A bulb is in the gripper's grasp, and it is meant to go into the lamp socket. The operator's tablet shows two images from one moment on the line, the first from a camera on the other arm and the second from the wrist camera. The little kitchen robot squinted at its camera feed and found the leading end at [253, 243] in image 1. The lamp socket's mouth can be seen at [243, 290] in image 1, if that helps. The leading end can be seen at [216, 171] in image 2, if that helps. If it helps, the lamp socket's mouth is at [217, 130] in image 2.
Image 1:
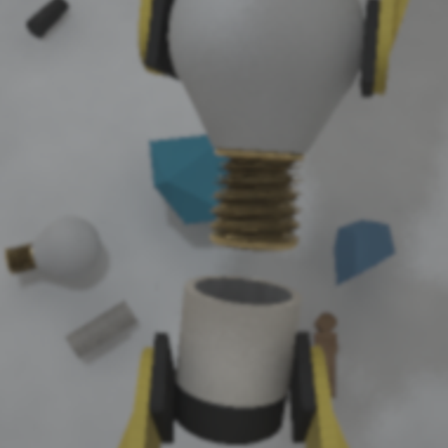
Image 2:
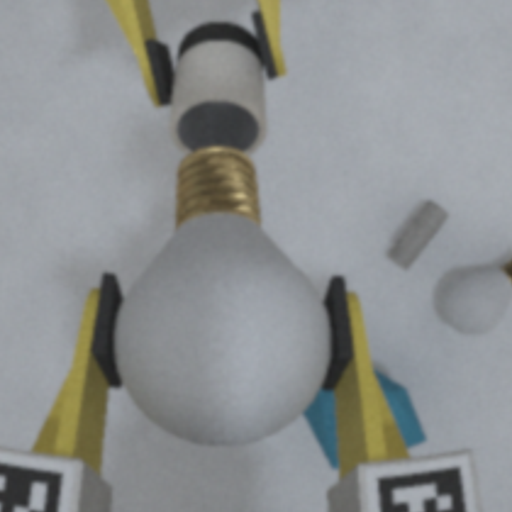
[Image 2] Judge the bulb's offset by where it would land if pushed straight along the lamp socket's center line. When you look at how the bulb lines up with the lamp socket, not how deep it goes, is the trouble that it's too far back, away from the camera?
Yes
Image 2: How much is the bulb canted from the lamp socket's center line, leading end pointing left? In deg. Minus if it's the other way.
2.7
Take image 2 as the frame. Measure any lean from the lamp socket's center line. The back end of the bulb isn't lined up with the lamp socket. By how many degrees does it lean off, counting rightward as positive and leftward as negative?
+2.7°
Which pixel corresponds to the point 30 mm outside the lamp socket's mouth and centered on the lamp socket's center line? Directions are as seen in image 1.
[262, 122]
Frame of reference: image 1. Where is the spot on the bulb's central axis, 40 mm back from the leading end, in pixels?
[267, 26]
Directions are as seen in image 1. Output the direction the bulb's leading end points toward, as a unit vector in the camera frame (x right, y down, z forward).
[-0.07, 1.00, -0.02]
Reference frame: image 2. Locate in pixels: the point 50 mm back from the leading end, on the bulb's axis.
[225, 406]
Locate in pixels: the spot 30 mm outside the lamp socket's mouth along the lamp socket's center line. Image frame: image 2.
[214, 250]
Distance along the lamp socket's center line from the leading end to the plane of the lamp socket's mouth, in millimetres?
8.1 mm
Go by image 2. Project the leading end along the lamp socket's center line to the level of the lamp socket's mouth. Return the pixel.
[217, 142]
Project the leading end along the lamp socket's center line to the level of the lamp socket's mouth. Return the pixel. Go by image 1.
[248, 285]
